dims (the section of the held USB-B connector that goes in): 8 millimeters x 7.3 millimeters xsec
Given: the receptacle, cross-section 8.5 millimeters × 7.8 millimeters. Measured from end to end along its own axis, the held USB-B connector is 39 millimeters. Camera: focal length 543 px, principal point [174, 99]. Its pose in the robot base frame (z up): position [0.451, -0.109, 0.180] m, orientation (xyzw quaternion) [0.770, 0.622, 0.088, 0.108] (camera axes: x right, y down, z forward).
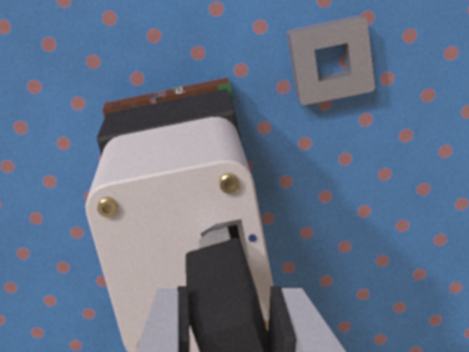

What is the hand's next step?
Swing the held USB-B connector's rear end 4° farther from the camera, pivoting on its tip. Roll it 6° clockwise, as seen from its rear end. Move the held USB-B connector 1.8 mm right. Then guide it straight in.
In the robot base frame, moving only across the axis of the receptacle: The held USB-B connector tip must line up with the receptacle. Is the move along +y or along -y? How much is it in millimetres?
1.8 mm +y
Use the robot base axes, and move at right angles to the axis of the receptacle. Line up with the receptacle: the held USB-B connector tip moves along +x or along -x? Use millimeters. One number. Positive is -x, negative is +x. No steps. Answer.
-0.1
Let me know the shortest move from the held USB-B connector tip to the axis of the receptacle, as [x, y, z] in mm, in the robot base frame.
[0.1, 1.8, 0.0]
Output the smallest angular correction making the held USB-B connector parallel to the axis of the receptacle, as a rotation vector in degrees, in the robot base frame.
[0, 4, 0]
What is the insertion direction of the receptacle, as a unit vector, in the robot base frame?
[0.00, 0.00, -1.00]
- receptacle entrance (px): [224, 243]
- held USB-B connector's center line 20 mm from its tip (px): [223, 292]
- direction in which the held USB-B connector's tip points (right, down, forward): [0.01, -0.21, 0.98]
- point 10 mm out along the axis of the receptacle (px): [228, 267]
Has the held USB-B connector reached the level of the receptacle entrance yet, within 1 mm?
yes
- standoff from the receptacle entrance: 0.7 mm
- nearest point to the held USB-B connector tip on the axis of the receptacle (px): [224, 244]
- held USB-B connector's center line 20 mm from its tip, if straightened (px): [224, 299]
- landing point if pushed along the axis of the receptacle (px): [216, 243]
